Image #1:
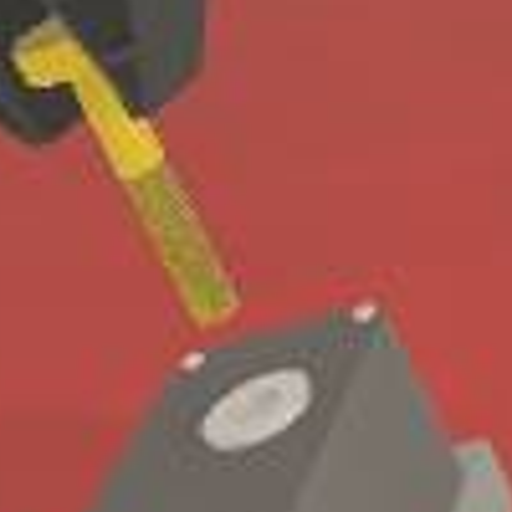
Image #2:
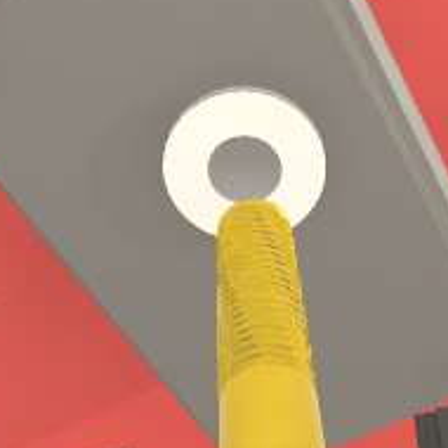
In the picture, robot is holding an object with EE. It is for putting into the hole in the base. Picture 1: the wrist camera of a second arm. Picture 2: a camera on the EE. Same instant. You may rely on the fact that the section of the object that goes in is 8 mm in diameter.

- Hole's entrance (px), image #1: [255, 405]
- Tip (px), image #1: [217, 311]
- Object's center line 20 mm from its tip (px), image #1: [163, 206]
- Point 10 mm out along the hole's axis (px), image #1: [228, 357]
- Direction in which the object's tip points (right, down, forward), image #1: [0.37, 0.77, 0.51]
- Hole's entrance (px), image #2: [244, 170]
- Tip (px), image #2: [254, 231]
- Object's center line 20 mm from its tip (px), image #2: [263, 346]
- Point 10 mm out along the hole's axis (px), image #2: [244, 209]
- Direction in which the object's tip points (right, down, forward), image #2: [-0.08, -0.58, 0.81]
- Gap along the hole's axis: 18.0 mm
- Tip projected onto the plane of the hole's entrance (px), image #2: [254, 157]
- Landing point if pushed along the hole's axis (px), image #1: [266, 399]
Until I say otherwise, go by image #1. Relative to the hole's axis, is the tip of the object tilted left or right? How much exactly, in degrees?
2° left
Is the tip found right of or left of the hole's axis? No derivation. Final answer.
Right
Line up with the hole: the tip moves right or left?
Left
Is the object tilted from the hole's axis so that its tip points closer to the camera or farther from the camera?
Farther
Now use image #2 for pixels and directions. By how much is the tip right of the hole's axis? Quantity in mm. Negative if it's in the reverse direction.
1.1
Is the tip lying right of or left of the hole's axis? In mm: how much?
1.1 mm right
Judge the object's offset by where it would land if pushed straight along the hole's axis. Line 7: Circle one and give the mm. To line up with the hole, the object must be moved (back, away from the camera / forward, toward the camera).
Back, away from the camera, 1.8 mm
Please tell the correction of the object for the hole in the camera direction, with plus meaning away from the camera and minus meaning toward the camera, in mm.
+1.8 mm
